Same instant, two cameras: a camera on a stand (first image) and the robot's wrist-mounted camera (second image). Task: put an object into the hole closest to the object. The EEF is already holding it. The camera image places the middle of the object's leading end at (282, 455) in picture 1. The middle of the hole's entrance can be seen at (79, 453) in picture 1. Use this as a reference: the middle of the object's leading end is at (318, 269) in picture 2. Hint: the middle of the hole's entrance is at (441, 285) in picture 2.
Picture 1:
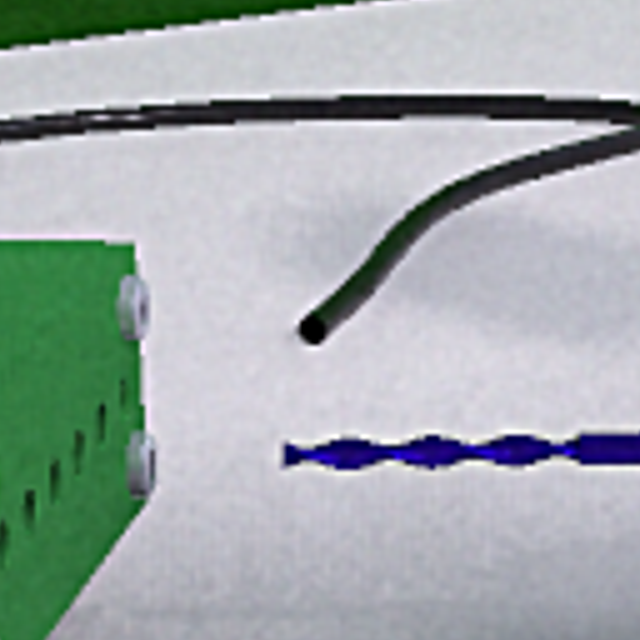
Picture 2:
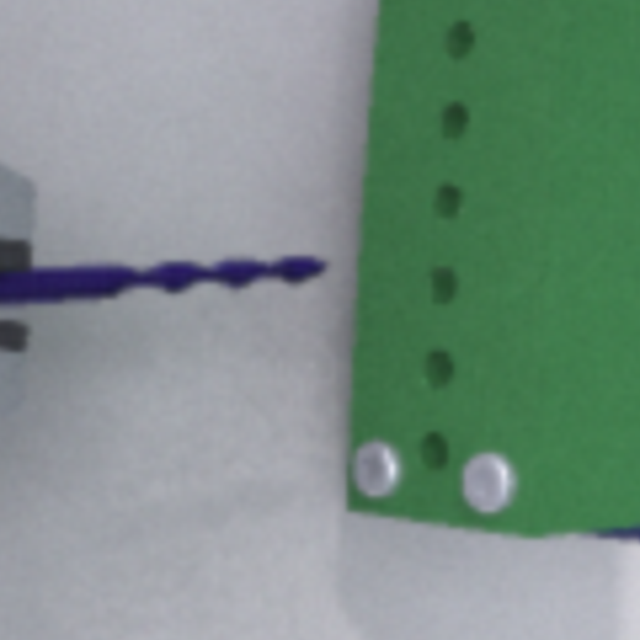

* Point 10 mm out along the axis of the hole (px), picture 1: (182, 454)
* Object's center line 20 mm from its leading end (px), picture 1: (497, 450)
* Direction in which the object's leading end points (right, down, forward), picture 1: [-1.00, 0.02, 0.07]
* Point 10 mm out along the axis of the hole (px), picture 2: (380, 279)
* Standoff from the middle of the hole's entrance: 19.7 mm
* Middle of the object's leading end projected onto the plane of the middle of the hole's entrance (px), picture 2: (443, 282)
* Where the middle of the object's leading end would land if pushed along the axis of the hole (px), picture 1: (78, 452)

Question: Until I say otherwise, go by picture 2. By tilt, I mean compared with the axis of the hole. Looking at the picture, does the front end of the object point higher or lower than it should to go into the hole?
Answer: higher

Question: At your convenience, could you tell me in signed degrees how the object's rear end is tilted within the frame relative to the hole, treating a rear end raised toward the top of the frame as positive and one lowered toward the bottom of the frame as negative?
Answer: -7°
